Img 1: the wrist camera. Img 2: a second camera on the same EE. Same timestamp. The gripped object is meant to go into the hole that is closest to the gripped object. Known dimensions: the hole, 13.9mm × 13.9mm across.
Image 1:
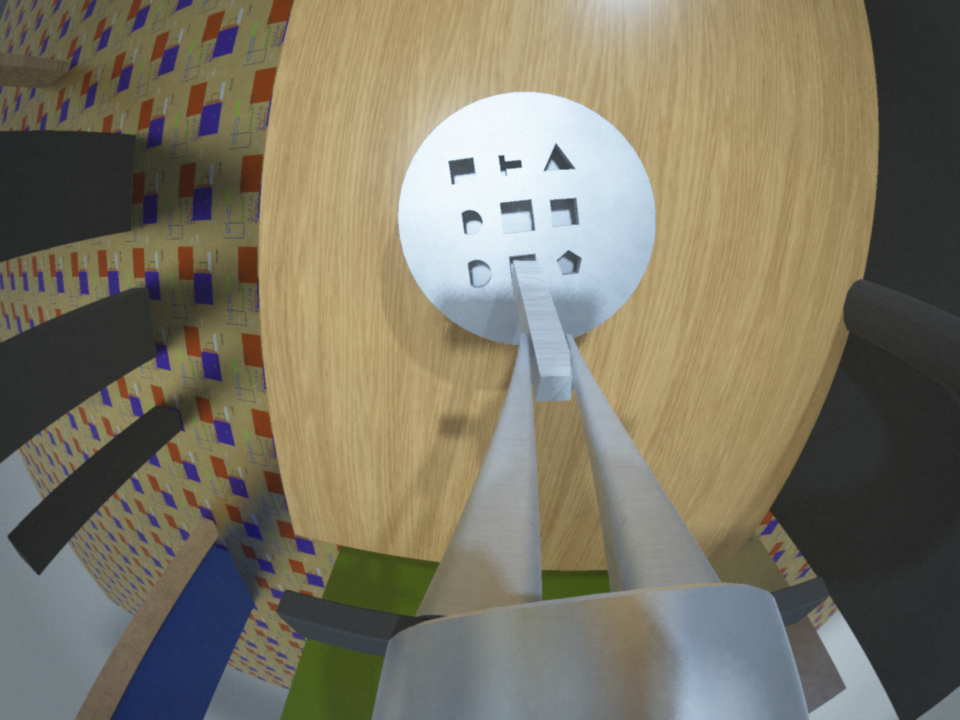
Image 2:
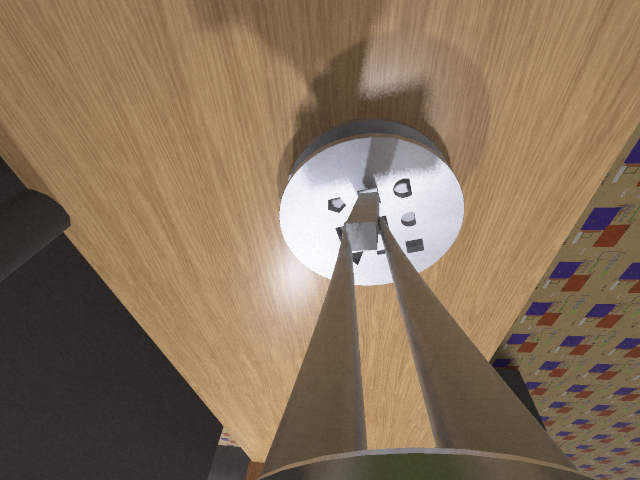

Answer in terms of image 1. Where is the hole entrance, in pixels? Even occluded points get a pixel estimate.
(523, 268)
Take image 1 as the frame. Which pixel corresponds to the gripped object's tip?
(524, 271)
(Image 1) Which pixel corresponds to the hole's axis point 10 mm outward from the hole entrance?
(525, 270)
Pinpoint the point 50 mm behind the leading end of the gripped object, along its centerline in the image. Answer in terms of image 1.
(540, 328)
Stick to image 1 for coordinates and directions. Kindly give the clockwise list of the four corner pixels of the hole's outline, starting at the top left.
(510, 257), (534, 254), (537, 278), (512, 281)
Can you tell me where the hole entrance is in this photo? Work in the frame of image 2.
(369, 197)
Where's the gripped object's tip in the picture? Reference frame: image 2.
(369, 201)
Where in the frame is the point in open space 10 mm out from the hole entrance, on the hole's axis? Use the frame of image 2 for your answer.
(369, 204)
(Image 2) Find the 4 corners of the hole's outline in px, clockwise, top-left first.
(358, 191), (376, 187), (380, 202), (362, 206)
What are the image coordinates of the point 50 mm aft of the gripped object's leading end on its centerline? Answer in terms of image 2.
(365, 218)
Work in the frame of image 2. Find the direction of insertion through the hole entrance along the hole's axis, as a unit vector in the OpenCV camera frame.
[0.10, -0.64, 0.76]
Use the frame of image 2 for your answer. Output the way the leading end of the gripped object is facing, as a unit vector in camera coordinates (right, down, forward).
[0.23, -0.32, 0.92]
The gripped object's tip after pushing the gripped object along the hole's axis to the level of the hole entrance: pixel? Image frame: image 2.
(369, 195)
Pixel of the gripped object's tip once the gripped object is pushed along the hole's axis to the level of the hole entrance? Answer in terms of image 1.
(523, 269)
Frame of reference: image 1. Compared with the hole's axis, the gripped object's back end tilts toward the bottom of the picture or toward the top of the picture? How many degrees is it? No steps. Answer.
Down, 22 degrees
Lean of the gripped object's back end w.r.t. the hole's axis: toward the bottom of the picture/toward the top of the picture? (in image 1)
Down
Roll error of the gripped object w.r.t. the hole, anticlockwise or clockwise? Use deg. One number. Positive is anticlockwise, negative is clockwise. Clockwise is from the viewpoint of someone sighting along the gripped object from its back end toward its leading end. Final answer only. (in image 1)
-9
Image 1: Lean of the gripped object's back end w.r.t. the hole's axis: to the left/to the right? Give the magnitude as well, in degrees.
Right, 3 degrees
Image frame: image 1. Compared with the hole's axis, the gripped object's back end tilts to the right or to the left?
Right
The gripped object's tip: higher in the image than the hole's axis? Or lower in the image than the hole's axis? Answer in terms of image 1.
Lower
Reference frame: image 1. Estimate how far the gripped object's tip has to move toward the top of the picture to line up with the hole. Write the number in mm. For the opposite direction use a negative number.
1.0
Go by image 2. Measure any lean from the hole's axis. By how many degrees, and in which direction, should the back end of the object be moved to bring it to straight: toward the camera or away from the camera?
22°, away from the camera
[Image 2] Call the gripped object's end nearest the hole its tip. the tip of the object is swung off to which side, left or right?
right
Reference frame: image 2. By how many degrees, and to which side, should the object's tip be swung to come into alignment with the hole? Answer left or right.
4 degrees, left
